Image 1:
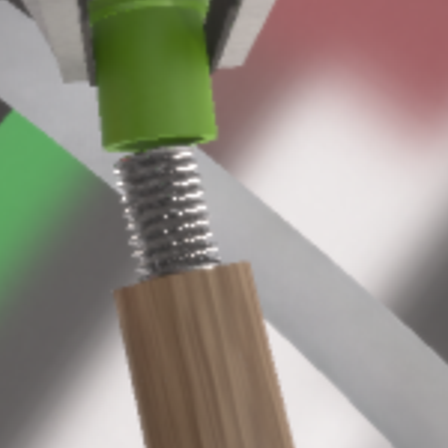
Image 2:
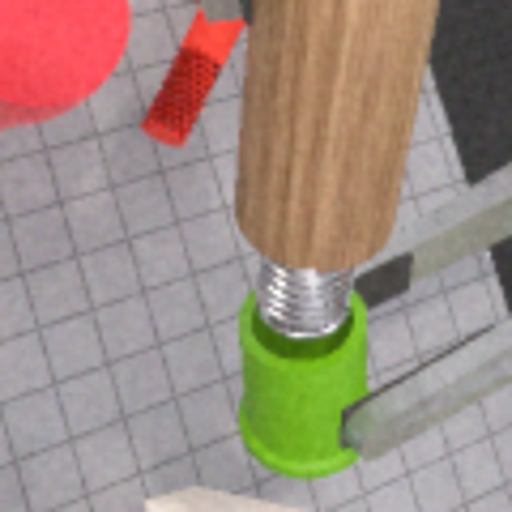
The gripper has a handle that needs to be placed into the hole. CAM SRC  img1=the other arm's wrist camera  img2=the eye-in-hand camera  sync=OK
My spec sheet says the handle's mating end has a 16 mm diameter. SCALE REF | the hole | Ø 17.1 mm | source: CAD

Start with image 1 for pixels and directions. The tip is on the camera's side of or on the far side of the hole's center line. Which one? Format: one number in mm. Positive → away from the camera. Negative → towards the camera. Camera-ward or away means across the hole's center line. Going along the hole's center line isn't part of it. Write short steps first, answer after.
Image 1: tip at (153, 155), hole at (159, 143)
Image 2: tip at (301, 303), hole at (302, 319)
Let g be the gap along the axis, d the offset away from image 1's camera, and s the offset to the right in image 1
s ≈ -1.4 mm
In image 1 it looks 2.0 mm out along the axis: 0.99 g + 0.12 d = 2.0
In image 2 it looks 0.0 mm across the axis (right is positive): -0.8 d + 0.6 s = 0.0
Solving: g = 2.1 mm, d = -1.0 mm
So: -1.0

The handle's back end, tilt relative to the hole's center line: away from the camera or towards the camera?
Towards

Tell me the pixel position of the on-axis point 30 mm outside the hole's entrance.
(178, 306)

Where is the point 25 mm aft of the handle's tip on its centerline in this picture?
(183, 289)

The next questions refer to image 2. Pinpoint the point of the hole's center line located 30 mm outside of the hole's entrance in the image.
(295, 188)

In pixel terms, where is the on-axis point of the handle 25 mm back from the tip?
(316, 198)

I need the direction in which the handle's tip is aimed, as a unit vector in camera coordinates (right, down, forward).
[-0.09, 0.77, 0.63]

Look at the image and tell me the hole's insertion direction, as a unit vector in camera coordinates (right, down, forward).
[0.04, 0.80, 0.60]

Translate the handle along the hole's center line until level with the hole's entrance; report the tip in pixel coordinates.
(301, 311)

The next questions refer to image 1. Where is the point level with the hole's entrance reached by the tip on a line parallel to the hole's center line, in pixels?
(152, 143)

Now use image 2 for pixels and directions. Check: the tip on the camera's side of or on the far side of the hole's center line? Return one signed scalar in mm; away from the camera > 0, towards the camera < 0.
1.7
